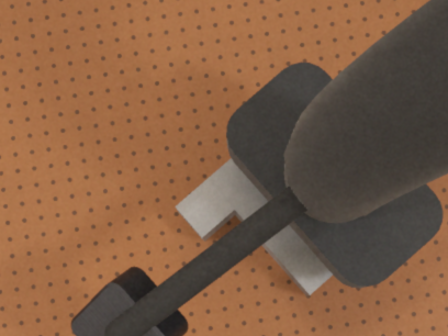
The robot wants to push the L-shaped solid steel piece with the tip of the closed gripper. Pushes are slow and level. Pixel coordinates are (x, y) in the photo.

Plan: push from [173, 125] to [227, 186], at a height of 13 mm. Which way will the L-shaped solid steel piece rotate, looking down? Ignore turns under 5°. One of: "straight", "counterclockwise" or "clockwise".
straight
